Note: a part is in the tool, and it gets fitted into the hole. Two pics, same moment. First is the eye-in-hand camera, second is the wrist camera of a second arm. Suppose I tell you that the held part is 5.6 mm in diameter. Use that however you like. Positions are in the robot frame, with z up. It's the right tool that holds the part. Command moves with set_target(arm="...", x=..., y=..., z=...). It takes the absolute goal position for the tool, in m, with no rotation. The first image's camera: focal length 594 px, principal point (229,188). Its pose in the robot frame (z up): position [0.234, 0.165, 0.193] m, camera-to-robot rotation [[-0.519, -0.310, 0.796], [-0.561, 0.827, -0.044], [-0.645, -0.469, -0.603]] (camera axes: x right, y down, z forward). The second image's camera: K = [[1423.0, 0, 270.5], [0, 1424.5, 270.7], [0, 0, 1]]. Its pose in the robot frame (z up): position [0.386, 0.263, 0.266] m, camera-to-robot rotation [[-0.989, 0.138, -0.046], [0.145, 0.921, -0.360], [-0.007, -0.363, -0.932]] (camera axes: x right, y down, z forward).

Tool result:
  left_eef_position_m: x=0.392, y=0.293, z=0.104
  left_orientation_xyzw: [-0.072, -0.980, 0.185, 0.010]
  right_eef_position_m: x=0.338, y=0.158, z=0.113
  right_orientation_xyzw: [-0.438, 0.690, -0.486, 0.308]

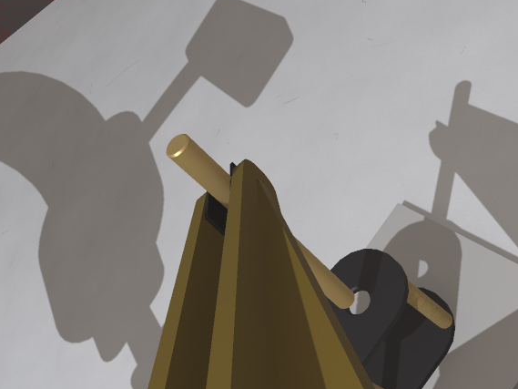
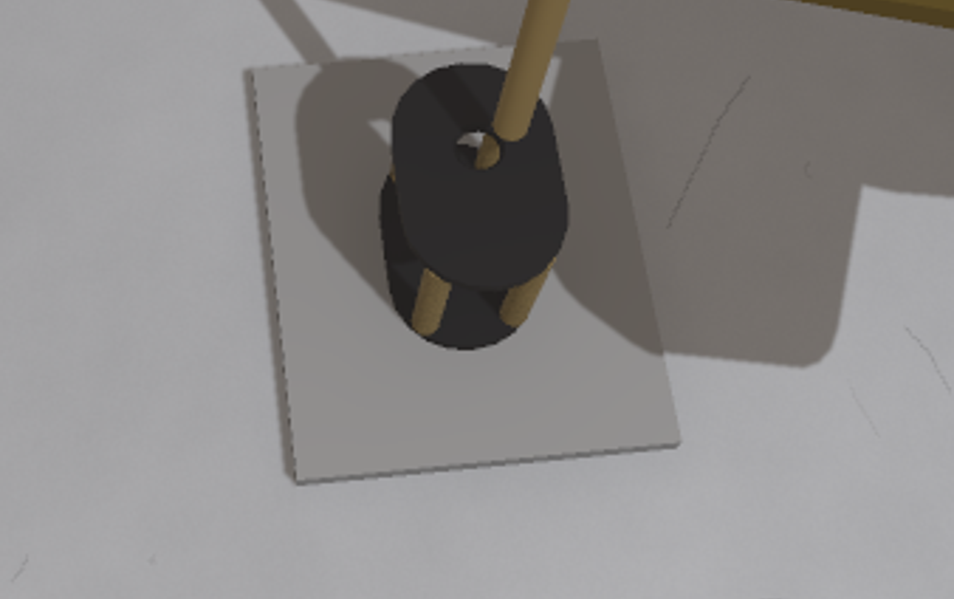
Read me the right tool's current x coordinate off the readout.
0.338
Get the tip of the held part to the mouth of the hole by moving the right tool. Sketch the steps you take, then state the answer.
Now at x=0.338, y=0.158, z=0.113
Move by x=0.004, y=-0.002, z=-0.009
x: 0.338 + 0.004 = 0.342
y: 0.158 - 0.002 = 0.156
z: 0.113 - 0.009 = 0.104
Answer: set_target(arm="right", x=0.342, y=0.156, z=0.104)
